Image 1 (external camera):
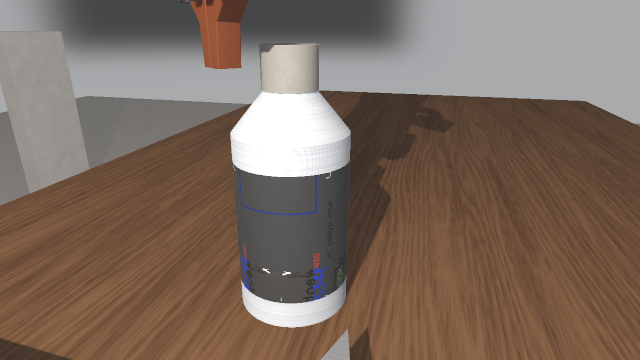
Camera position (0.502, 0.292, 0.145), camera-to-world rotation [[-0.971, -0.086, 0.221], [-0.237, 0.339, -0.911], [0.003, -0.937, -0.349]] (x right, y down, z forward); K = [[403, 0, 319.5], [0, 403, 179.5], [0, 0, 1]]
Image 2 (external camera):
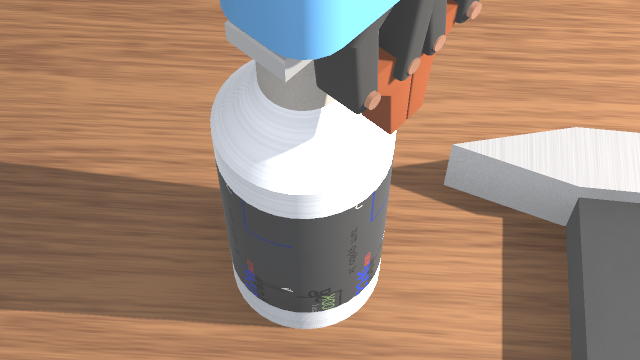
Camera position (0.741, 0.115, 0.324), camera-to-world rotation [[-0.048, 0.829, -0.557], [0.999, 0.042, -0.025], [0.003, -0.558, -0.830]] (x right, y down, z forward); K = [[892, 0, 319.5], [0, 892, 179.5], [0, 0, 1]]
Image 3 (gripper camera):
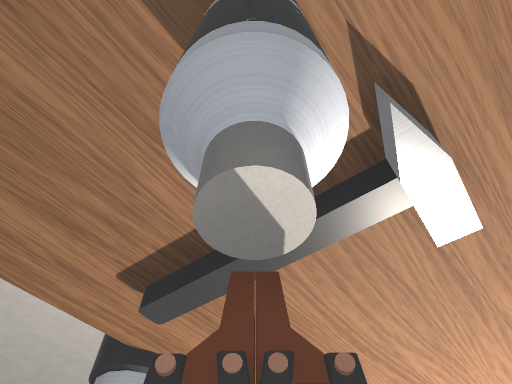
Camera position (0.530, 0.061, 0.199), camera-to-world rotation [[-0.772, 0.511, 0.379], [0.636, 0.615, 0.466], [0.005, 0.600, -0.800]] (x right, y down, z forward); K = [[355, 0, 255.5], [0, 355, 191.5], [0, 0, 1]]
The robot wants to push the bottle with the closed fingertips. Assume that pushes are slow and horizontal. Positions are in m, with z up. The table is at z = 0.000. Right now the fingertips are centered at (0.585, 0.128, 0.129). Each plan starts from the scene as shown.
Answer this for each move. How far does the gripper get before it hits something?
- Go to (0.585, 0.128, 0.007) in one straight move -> About 0.031 m
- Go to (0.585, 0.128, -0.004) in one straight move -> About 0.031 m
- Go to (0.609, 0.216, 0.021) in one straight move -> About 0.079 m
